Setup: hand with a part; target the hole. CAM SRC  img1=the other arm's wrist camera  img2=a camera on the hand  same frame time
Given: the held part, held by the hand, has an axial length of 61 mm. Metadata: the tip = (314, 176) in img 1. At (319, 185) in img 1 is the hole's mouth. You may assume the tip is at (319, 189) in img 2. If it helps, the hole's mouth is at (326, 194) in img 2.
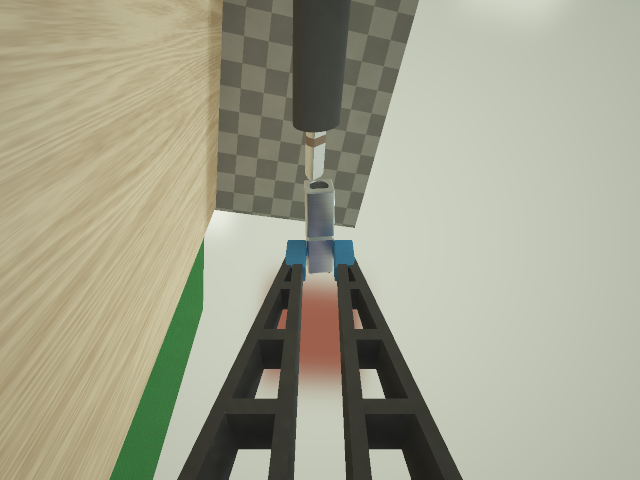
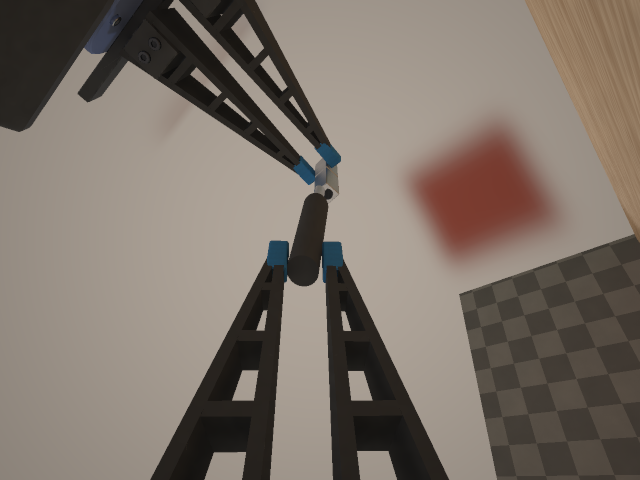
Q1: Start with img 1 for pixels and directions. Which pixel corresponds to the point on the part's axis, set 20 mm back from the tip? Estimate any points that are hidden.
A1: (317, 112)
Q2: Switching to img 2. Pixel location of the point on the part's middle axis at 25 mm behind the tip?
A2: (313, 216)
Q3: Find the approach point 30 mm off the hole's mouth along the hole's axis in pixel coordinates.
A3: (327, 227)
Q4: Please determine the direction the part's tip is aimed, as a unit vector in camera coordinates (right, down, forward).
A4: [0.09, -0.59, 0.80]
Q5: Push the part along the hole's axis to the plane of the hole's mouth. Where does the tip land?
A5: (319, 182)
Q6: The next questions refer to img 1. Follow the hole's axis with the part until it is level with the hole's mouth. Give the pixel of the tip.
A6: (314, 196)
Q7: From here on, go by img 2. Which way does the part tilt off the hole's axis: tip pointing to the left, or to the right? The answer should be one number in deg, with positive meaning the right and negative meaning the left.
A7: 5
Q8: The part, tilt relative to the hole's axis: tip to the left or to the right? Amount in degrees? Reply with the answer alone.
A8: 5° right
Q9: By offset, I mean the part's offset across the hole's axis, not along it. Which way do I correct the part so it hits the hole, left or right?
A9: right
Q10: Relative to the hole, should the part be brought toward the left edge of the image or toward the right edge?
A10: It should be brought toward the right edge.
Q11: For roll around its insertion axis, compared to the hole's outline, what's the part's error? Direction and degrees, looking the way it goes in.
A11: Counterclockwise 42°
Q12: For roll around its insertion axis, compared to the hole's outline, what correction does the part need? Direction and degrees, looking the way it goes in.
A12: Clockwise 42°
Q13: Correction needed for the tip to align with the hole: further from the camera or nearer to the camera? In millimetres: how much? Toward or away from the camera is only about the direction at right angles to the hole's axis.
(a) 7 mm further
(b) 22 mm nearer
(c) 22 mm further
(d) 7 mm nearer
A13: a
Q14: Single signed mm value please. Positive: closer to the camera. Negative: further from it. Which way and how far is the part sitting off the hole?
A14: 7
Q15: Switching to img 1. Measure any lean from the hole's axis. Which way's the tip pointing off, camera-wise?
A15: Away from the camera.
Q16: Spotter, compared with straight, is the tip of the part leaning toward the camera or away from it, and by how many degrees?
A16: Away from the camera, 4°
